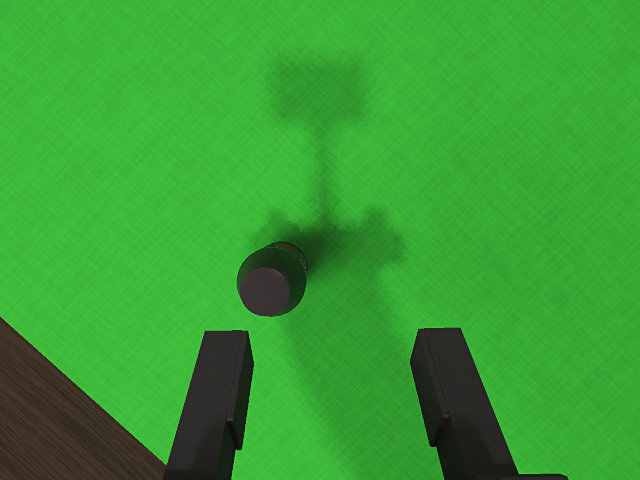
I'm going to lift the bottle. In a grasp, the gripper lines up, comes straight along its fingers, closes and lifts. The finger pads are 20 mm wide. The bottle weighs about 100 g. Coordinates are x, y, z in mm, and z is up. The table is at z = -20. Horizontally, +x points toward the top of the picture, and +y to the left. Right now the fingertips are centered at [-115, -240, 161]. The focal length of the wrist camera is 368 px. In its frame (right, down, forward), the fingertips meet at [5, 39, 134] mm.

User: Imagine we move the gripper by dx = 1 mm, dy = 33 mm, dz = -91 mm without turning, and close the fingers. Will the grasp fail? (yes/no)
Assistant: no
